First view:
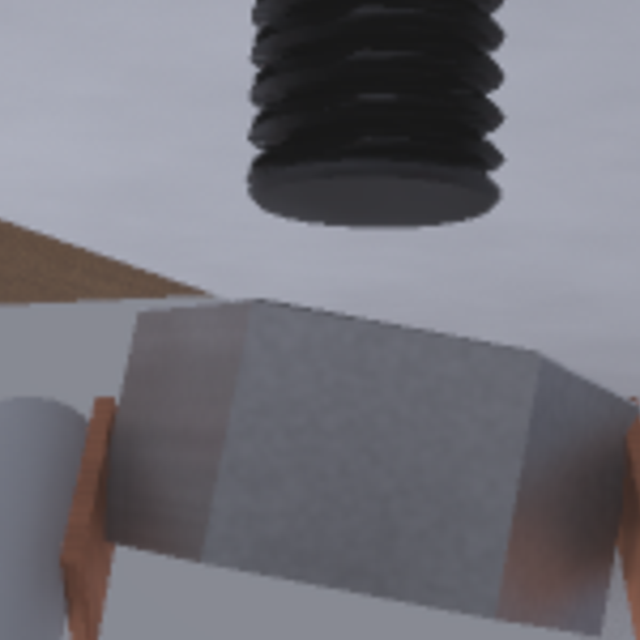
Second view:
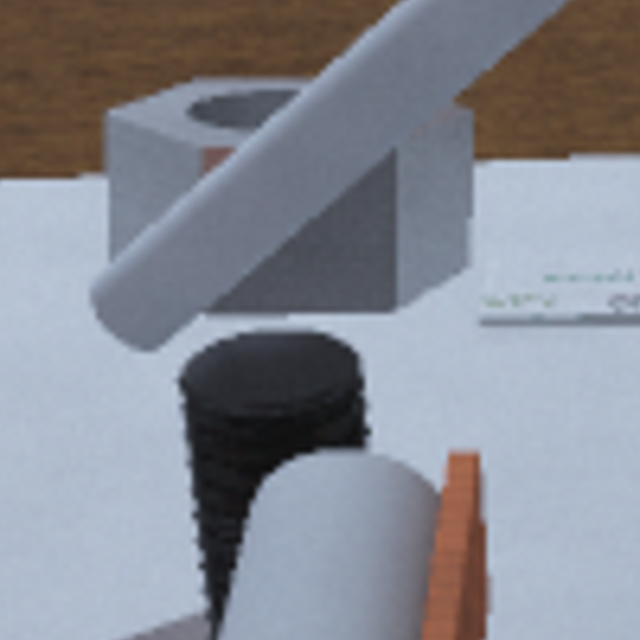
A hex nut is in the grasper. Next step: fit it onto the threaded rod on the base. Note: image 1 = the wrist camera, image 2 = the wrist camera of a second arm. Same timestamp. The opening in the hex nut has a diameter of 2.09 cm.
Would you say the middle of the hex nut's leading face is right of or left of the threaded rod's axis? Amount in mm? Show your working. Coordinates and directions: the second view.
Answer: Leading end at [293, 271], threaded rod at [270, 365]
Gap along the axis ≈ 12.1 mm
Pushed straight on, it lands at [303, 375]
Its miss has a component of 32.0 px right
Scale that way ≈ 9.54 px/mm
Offset = 32.0 / 9.54 = 3.4 mm
Final answer: 3.4 mm right
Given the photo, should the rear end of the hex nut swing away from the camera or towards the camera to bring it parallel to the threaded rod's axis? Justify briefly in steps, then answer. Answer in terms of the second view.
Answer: Leading end at [293, 271]
10 mm back along its center line: [292, 177]
If it were straight, that would be at [284, 182]
The difference has a component of 5.6 px away from the camera
At about 3.73 px/mm, that's 5.6 / 3.73 = 1.5 mm
Its rear end leans asin(1.5 / 10) = 9° that way, so its leading end points towards the camera
Final answer: towards
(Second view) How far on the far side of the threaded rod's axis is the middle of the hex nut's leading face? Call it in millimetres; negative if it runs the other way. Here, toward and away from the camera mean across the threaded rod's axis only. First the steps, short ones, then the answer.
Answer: The second view: leading end at [293, 271], threaded rod at [270, 365]
The first view: leading end at [389, 355], threaded rod at [374, 204]
Let g be the gap along the axis, d the offset away from the second view's camera, and s the offset to the right in the second view
s ≈ 3.4 mm
In the second view it looks 9.4 mm out along the axis: 0.9 g + 0.44 d = 9.4
In the first view it looks 1.3 mm across the axis (right is positive): -0.88 d - 0.48 s = 1.3
Solving: g = 12.1 mm, d = -3.3 mm
Final answer: -3.3
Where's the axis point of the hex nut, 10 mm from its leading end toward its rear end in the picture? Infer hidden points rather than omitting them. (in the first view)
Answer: [363, 490]
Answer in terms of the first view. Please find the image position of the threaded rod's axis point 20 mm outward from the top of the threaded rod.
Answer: [369, 467]
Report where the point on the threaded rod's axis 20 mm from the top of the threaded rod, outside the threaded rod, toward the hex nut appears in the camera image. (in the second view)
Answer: [252, 192]
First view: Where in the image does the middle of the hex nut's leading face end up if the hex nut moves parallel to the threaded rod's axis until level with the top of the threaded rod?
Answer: [392, 191]
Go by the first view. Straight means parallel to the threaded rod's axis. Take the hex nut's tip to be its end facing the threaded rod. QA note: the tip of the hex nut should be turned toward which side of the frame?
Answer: Left
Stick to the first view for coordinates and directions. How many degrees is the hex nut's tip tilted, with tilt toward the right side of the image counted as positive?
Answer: 10°
